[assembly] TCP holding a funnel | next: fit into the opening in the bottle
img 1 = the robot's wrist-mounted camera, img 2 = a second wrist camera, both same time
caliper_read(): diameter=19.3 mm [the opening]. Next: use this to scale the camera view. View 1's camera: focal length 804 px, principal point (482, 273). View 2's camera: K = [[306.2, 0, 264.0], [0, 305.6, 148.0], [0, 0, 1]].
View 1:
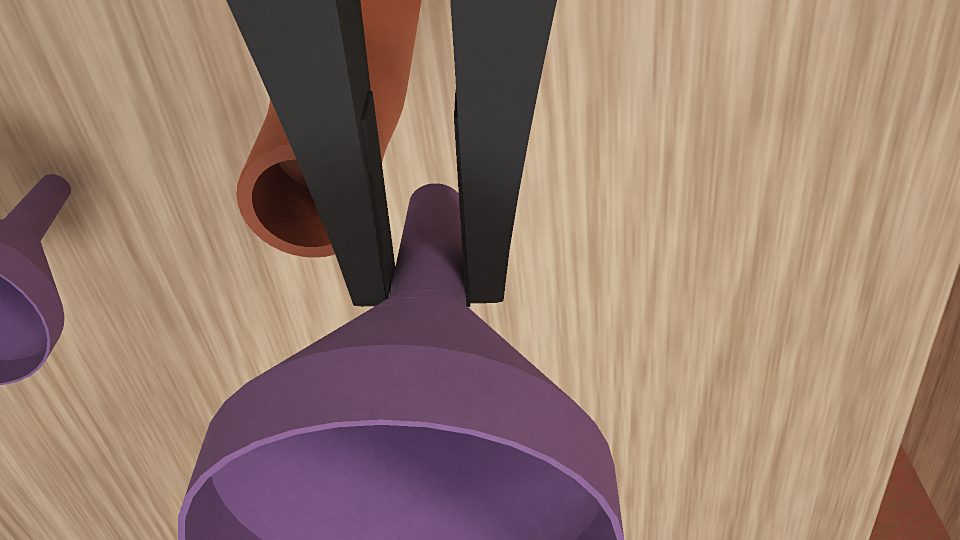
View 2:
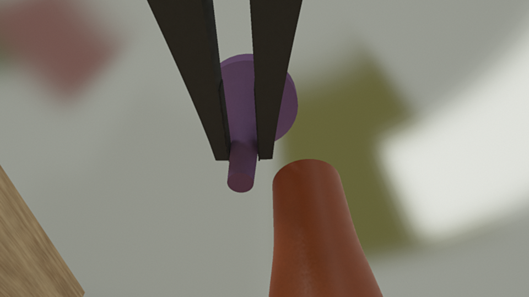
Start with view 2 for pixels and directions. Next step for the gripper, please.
Tilt the funnel's rear end 3° towards the camera, pivoting on its leading end. Move the funnel 24 mm right. Then guide it straight in.
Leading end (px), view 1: (436, 206)
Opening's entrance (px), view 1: (304, 205)
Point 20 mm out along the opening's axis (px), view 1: (284, 272)
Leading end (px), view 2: (240, 183)
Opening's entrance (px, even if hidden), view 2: (306, 183)
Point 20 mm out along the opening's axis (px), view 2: (300, 150)
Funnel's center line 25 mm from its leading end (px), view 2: (245, 144)
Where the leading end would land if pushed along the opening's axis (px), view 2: (240, 185)
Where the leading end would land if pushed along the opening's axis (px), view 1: (436, 201)

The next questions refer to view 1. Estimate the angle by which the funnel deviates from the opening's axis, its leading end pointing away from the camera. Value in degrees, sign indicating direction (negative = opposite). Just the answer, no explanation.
-3
